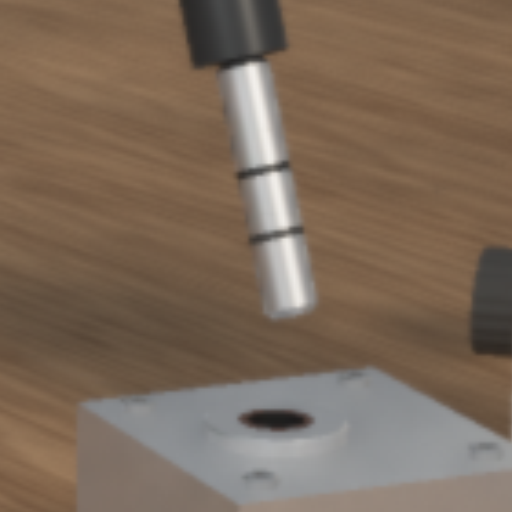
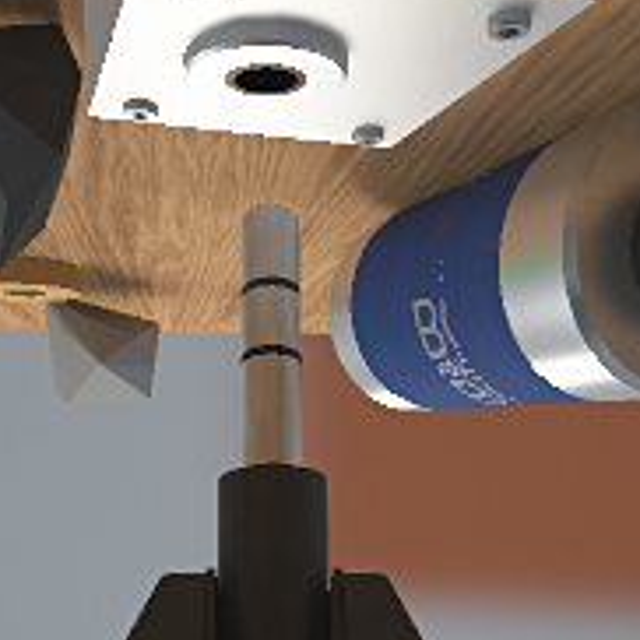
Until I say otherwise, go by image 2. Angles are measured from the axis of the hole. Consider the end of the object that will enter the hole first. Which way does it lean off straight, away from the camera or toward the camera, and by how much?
Away from the camera, 20°

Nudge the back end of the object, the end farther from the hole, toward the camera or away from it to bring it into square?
Away from it

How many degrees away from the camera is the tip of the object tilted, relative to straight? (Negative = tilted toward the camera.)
20°

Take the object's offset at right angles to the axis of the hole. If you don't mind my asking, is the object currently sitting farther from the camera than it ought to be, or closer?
farther

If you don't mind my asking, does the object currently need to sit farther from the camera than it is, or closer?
closer
